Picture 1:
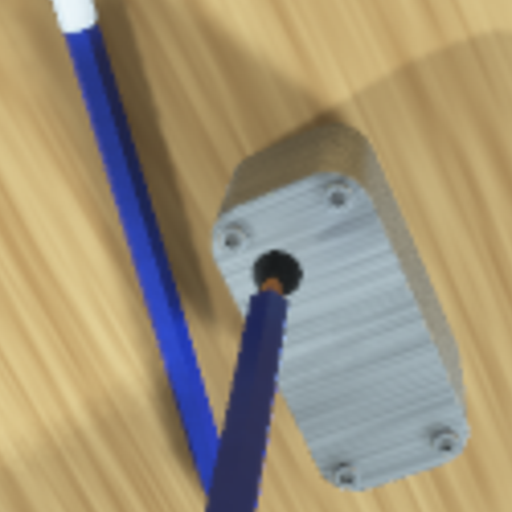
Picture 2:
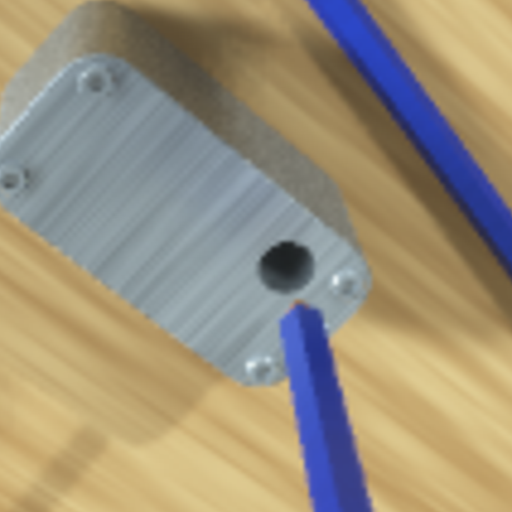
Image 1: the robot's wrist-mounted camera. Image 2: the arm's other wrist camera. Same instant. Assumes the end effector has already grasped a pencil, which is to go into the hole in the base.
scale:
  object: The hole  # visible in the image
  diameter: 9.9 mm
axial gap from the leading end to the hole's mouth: 7.4 mm
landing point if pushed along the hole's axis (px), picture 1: (277, 261)
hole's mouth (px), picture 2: (286, 267)
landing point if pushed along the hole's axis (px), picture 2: (292, 280)
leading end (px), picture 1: (274, 276)
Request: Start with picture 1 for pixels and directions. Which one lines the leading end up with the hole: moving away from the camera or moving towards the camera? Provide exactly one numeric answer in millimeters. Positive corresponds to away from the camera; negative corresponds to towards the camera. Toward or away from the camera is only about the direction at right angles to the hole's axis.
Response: 2.7
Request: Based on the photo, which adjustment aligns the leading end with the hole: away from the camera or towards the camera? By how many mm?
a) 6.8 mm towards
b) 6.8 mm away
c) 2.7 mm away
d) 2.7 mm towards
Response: c
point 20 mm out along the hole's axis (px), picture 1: (267, 317)
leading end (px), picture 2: (297, 300)
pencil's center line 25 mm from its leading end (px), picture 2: (310, 359)
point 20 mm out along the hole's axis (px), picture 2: (300, 322)
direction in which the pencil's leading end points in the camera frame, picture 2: [-0.14, -0.34, 0.93]
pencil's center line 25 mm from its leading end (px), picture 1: (261, 348)
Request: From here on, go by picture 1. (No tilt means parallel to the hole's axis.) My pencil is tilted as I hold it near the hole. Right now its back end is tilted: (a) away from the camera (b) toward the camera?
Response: a
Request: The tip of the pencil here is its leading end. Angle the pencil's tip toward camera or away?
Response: away
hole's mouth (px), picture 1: (276, 274)
